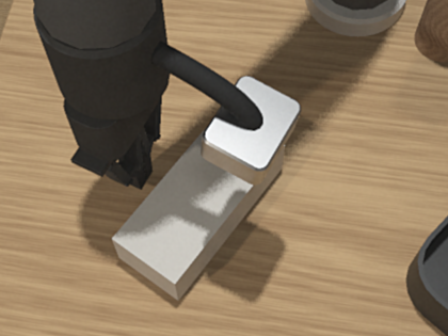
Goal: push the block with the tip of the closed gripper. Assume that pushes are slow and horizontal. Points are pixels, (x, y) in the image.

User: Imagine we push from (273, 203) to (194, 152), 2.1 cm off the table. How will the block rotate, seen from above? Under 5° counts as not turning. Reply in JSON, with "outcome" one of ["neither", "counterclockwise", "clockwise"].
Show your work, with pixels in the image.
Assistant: In the image, it goes mostly left.
The center of mass is at (201, 201).
The push's line passes above the center of mass.
Pushing left, above the center of mass, turns it counterclockwise.
Answer: {"outcome": "counterclockwise"}
